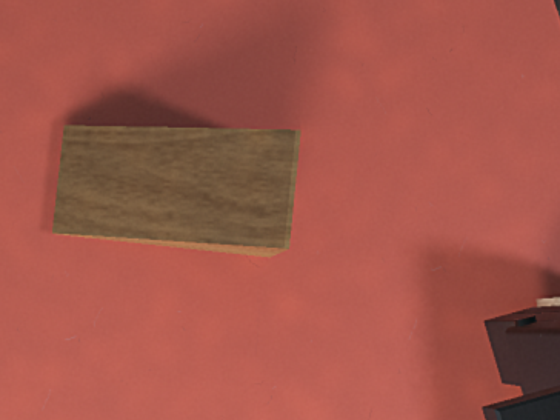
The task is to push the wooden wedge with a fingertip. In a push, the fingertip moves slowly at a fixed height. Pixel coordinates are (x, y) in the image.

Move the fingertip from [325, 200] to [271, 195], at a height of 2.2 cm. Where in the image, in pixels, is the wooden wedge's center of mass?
[201, 190]

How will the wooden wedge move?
It slides along with almost no turn.
